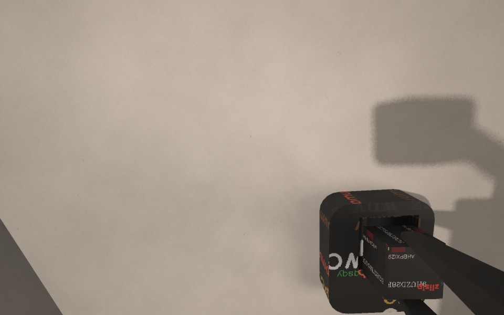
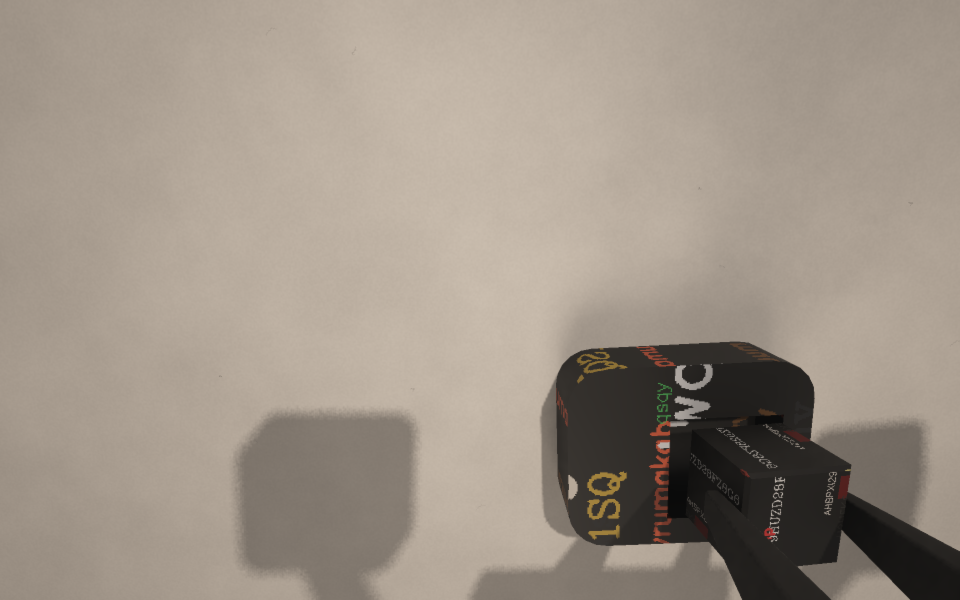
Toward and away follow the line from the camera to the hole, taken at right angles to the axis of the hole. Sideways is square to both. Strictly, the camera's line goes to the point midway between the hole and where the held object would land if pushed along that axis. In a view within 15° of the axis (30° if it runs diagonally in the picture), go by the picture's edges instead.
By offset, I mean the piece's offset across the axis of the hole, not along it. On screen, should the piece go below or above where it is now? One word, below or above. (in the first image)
above

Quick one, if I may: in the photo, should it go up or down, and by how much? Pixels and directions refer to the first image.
Up, 2 mm

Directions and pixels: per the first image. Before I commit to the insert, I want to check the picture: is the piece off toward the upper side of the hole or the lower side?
It's off toward the lower side in the picture.

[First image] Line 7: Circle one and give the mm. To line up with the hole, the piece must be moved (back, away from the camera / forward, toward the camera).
Back, away from the camera, 1 mm

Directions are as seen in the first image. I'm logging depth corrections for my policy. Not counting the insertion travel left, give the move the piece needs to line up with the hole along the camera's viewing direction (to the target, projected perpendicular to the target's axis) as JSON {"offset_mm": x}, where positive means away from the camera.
{"offset_mm": 1}

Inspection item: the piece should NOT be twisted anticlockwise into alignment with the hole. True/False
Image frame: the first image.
False

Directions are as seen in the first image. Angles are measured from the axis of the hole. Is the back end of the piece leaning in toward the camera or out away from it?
toward

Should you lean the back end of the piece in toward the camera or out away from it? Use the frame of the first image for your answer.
away

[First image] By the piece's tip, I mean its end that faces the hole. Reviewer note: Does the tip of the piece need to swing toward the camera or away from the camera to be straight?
The tip needs to swing 4° toward the camera.

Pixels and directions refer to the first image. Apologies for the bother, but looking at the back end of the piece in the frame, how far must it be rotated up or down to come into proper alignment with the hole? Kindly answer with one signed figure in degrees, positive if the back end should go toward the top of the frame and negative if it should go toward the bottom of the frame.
-4°

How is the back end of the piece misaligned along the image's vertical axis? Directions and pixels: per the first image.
Tilted up
